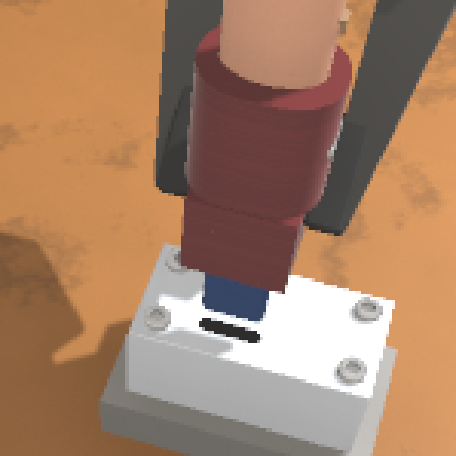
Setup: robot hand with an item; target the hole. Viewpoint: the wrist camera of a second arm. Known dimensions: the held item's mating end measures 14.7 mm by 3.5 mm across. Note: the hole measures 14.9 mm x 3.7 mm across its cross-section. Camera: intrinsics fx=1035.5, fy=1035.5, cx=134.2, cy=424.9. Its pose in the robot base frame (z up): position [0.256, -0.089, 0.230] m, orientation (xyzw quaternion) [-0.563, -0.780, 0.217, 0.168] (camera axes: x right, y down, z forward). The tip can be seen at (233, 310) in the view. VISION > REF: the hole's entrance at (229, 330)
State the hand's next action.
It's lined up and straight, so push it straight in.

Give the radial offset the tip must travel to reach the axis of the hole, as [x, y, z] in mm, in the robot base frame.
[0.0, 0.0, 0.0]

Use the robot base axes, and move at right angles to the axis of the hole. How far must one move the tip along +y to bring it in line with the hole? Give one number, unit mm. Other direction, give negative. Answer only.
0.0

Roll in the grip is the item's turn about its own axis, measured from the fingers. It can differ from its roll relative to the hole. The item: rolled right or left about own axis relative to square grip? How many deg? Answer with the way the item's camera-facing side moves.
0.0 degrees

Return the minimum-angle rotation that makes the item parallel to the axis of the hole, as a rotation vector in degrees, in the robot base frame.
[0, 0, 0]
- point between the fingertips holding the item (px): (248, 211)
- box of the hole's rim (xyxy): [197, 316, 262, 344]
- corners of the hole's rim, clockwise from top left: (201, 316), (262, 332), (258, 344), (197, 328)
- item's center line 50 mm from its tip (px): (260, 143)
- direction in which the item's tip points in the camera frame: [-0.02, 0.53, 0.85]
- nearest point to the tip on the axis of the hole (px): (233, 310)
